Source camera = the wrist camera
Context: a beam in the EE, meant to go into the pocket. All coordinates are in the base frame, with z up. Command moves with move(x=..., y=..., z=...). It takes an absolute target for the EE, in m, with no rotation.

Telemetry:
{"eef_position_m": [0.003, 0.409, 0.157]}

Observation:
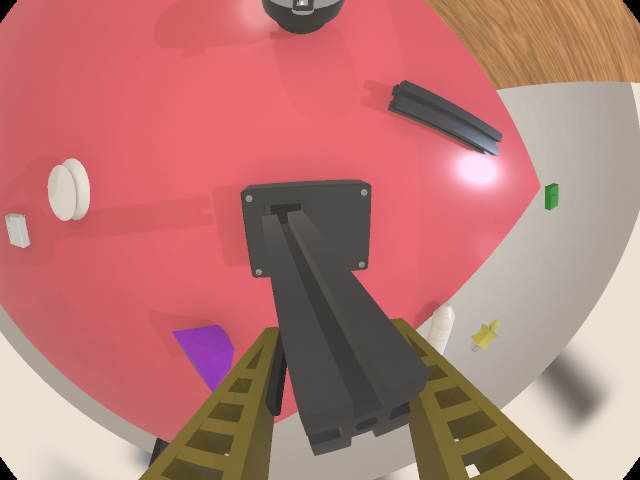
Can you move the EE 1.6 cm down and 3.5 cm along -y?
move(x=0.003, y=0.374, z=0.141)
